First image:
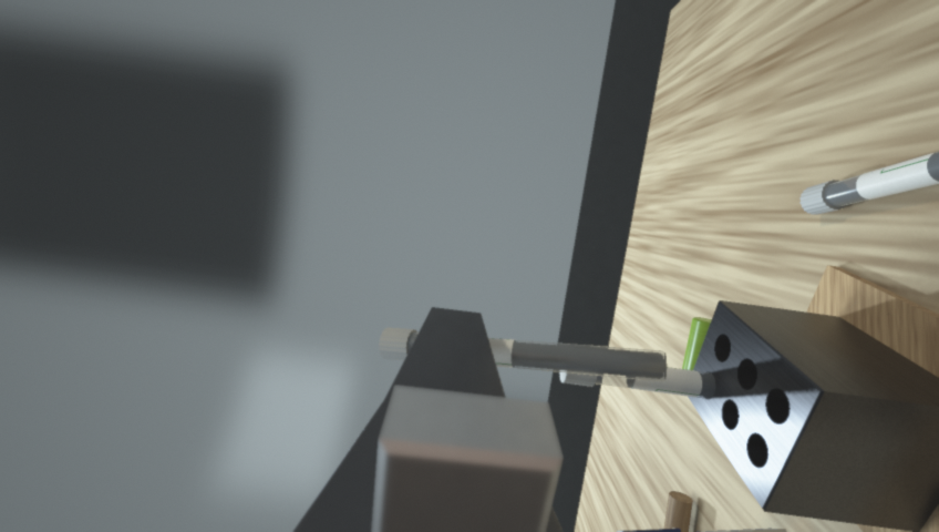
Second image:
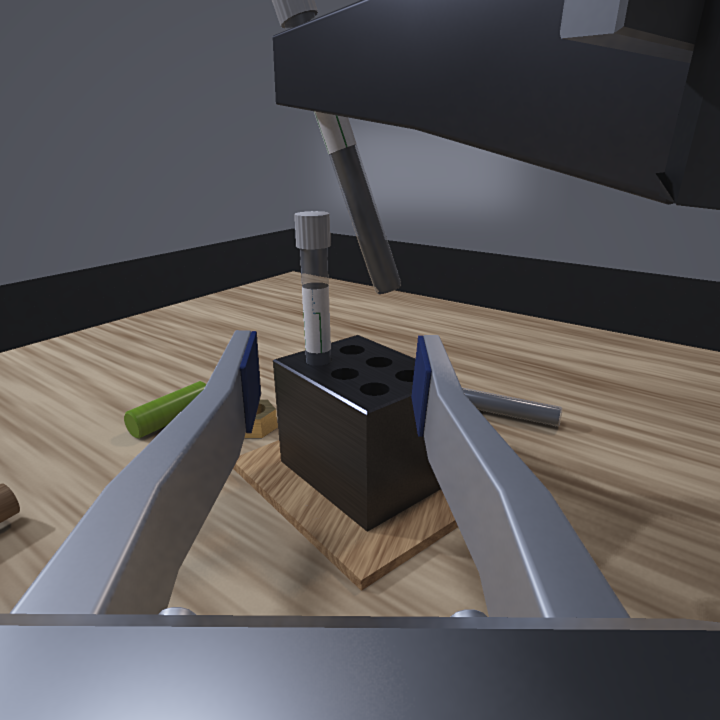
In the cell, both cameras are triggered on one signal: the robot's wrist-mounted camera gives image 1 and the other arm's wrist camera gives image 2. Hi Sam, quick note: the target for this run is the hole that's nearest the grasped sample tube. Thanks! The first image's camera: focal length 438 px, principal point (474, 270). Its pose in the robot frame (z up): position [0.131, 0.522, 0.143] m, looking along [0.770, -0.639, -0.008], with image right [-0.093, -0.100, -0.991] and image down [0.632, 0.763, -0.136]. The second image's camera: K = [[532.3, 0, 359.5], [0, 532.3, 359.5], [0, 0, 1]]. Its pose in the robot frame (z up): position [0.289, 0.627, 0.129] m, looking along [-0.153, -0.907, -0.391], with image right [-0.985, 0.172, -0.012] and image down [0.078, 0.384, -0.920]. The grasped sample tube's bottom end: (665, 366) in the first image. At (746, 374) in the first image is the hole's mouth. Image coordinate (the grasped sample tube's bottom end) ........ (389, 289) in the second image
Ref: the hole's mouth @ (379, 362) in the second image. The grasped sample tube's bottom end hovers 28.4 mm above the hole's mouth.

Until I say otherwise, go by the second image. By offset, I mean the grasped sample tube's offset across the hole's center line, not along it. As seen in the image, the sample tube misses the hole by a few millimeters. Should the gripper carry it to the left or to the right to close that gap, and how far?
To the left, 3 mm
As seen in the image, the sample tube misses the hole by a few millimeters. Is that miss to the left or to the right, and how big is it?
To the right, 3 mm
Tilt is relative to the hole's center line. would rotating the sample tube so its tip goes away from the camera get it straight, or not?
yes
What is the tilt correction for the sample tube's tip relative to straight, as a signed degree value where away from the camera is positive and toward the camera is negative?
+3°
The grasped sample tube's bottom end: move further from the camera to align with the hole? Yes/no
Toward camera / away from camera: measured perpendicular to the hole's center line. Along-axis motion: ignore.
yes
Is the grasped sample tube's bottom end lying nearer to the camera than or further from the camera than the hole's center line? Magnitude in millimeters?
nearer, 2 mm
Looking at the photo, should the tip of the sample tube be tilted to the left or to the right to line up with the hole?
To the left.
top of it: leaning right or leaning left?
left
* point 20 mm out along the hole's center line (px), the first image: (685, 365)
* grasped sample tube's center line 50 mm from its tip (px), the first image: (508, 353)
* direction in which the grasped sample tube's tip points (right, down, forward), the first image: [0.95, 0.02, -0.30]
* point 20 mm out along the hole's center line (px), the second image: (379, 310)
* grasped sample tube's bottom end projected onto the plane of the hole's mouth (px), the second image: (388, 364)
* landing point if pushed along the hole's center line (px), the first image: (754, 378)
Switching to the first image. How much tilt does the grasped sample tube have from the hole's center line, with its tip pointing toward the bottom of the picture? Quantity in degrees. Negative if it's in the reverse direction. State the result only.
-3
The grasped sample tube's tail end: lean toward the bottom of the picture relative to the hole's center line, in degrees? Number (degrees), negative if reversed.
+3
